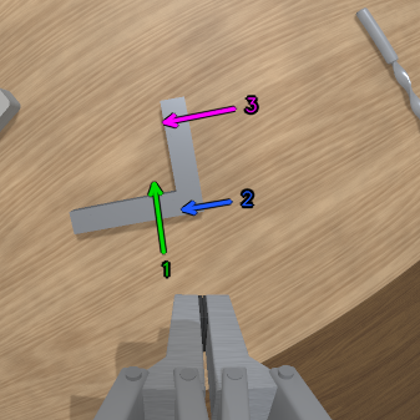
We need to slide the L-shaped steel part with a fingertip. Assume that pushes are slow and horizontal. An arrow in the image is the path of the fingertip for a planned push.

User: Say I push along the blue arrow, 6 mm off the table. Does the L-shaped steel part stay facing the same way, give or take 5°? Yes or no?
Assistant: No
